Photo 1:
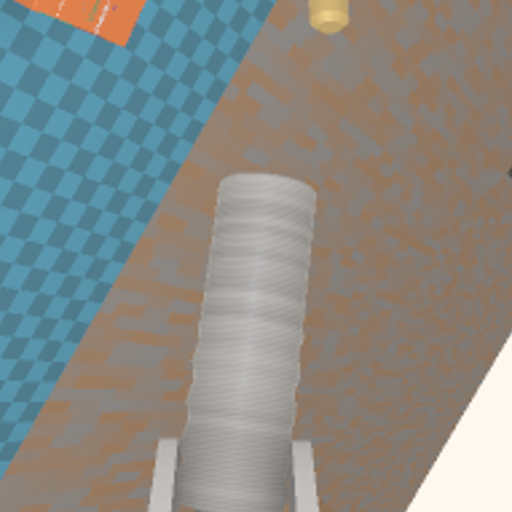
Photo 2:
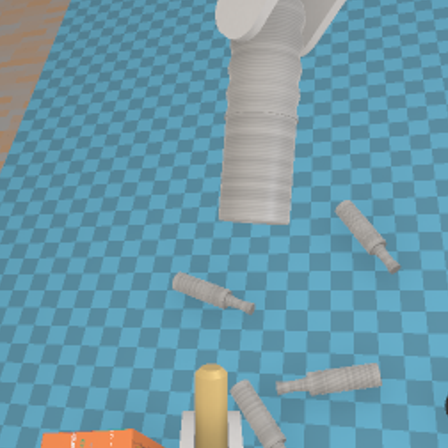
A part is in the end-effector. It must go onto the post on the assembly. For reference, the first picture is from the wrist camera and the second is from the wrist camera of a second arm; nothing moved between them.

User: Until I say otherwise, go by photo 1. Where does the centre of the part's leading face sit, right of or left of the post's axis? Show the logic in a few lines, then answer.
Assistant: Leading end at [267, 188], post at [329, 27]
Gap along the axis ≈ 24.2 mm
Pushed straight on, it lands at [264, 23]
Its miss has a component of 65.4 px left
Scale that way ≈ 7.18 px/mm
Offset = 65.4 / 7.18 = 9.1 mm
Answer: Left
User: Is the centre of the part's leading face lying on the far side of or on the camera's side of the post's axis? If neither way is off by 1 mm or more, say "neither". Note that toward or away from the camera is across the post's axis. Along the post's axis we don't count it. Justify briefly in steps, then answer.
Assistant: Photo 1: leading end at [267, 188], post at [329, 27]
Photo 2: leading end at [253, 222], post at [211, 367]
Let g be the gap along the axis, d the offset away from photo 1's camera, and s the offset to the right in photo 1
s ≈ -9.1 mm
In photo 1 it looks 19.7 mm out along the axis: 0.86 g + 0.5 d + 0.02 s = 19.7
In photo 2 it looks 7.4 mm across the axis (right is positive): -0.77 d - 0.64 s = 7.4
Solving: g = 24.3 mm, d = -2.0 mm
Answer: Camera's side
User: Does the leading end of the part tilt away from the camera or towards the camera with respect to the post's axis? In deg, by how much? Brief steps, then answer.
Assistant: If it were straight, the part would be seen about 71° from end-on
It's seen about 72° from end-on
Its tail end leans 72 - 71 = 1° away from the camera, so its leading end points towards the camera
Answer: Towards, 1°
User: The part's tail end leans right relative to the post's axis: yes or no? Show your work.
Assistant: Leading end at [267, 188]
30 mm back along its center line: [238, 433]
If it were straight, that would be at [273, 435]
The difference has a component of 35.8 px left
At about 8.67 px/mm, that's 35.8 / 8.67 = 4.1 mm
Its tail end leans asin(4.1 / 30) = 8° that way, so its leading end points right
Answer: No
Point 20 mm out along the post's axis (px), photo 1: [337, 160]
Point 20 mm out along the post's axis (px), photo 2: [211, 250]
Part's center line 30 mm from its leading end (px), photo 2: [266, 52]
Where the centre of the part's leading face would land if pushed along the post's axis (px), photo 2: [252, 355]
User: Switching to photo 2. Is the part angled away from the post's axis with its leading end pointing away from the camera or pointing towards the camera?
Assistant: Towards
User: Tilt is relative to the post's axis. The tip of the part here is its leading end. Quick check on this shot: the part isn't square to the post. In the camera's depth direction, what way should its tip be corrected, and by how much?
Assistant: Away from the camera, 7°
